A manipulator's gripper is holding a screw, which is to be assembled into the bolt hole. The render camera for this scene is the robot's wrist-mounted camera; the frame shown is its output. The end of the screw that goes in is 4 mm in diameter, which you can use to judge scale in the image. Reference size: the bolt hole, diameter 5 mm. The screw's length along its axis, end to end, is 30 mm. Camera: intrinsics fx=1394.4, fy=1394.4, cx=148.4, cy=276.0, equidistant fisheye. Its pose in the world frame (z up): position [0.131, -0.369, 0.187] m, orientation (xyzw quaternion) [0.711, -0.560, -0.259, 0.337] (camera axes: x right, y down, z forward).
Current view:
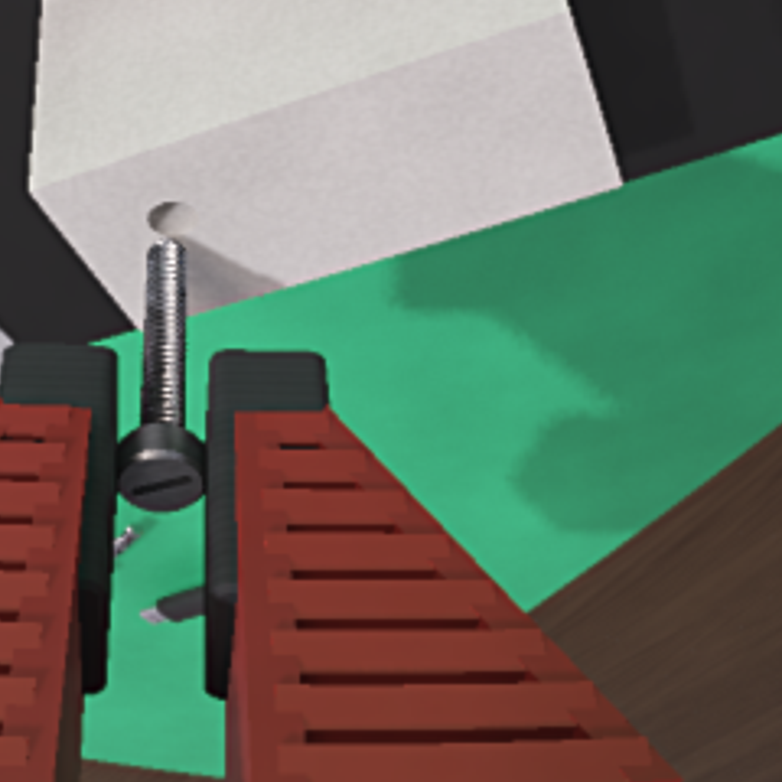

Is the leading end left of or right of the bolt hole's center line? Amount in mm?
1 mm left
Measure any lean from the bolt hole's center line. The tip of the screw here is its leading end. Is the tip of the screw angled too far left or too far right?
Too far right
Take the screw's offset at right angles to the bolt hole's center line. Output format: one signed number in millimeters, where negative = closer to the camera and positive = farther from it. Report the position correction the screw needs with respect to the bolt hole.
-3
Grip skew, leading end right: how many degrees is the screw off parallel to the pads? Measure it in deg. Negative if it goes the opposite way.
0
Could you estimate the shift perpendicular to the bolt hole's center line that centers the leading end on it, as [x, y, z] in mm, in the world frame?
[3.2, 0.2, 0.0]
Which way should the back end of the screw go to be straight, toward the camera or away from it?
Away from the camera, by 11°.
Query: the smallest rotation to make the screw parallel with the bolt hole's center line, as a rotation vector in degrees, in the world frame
[4, -10, 0]
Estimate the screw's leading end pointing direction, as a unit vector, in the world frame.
[-0.17, -0.08, -0.98]
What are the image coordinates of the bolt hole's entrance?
[172, 219]
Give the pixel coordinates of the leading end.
[167, 253]
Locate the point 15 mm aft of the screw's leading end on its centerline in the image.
[164, 359]
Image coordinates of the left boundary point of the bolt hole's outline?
[147, 219]
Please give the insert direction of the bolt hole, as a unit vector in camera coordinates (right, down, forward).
[-0.01, -0.77, 0.64]
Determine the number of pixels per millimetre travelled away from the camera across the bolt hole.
7.0
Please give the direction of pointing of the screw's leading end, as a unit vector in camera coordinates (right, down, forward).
[0.03, -0.64, 0.77]
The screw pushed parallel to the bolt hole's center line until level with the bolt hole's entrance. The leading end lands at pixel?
[166, 240]
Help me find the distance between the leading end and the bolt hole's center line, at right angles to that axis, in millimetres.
3
